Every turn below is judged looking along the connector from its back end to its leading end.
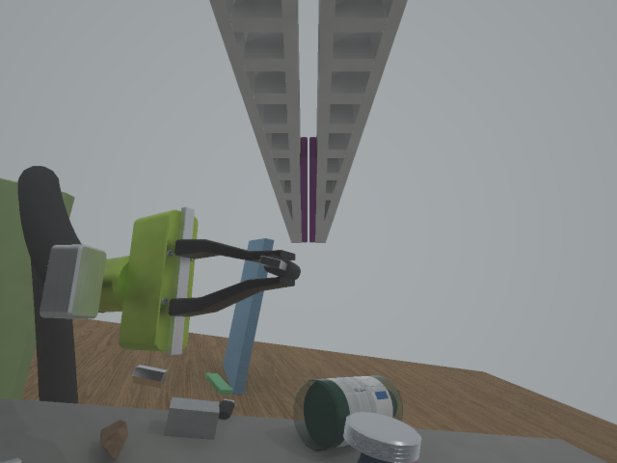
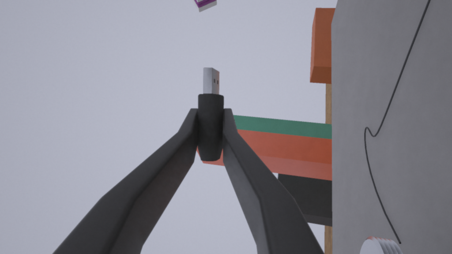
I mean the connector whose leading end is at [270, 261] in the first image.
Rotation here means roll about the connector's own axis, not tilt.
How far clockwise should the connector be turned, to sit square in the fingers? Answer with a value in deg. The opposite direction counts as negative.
14

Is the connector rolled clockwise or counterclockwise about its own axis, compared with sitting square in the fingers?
counterclockwise

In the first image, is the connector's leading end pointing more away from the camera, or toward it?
toward
